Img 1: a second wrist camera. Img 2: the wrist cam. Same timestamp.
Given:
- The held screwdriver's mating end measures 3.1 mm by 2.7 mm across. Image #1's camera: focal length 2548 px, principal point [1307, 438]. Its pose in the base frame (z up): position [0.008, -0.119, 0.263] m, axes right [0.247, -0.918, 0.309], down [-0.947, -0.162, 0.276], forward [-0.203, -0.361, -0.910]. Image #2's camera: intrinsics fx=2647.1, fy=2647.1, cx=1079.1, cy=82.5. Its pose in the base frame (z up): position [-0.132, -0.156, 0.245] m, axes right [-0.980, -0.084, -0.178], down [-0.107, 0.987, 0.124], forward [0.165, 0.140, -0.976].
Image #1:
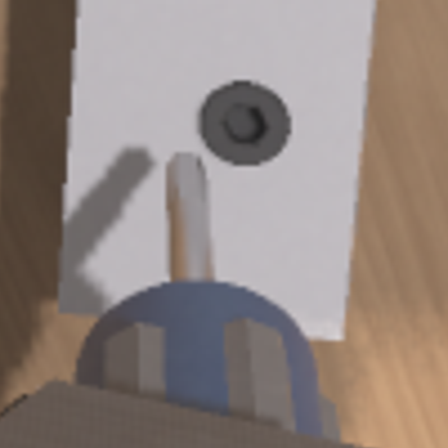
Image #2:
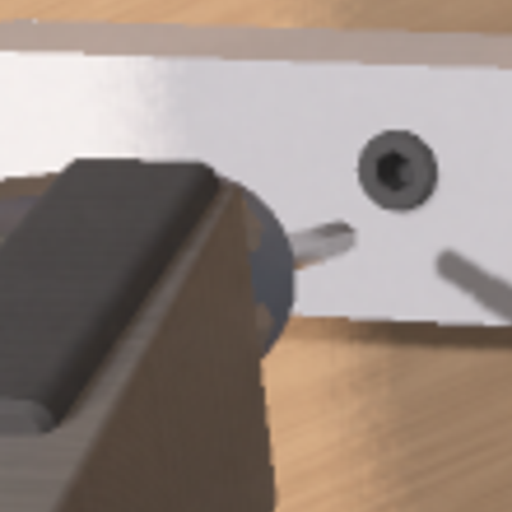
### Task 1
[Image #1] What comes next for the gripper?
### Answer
Swing the held screwdriver's tail end 4.5° left and 11.6° up in the image, pivoting on its tip. Shift the held screwdriver 3.6 mm right and 0.9 mm up in the image. Then slide it straight in.
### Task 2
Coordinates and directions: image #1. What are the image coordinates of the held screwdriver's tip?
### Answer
[185, 167]
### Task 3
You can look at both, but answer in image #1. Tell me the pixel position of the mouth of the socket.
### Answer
[244, 125]
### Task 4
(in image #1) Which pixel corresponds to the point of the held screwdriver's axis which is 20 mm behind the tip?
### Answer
[191, 266]
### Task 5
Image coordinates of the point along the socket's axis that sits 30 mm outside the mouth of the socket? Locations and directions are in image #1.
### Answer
[216, 190]
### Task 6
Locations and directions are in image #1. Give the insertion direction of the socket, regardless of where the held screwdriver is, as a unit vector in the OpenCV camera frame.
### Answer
[-0.31, -0.28, 0.91]
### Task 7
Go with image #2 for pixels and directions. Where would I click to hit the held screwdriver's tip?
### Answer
[341, 238]
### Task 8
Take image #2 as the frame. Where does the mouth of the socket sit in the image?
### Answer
[393, 172]
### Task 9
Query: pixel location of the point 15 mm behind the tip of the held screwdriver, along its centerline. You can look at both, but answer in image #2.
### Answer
[289, 252]
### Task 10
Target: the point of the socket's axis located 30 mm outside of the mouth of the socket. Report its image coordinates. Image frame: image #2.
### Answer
[227, 232]
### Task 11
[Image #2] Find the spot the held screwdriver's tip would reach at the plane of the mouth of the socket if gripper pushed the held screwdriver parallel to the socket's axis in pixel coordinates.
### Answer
[411, 210]
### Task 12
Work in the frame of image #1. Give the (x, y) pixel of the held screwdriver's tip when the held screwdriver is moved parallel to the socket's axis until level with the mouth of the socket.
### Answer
[200, 138]
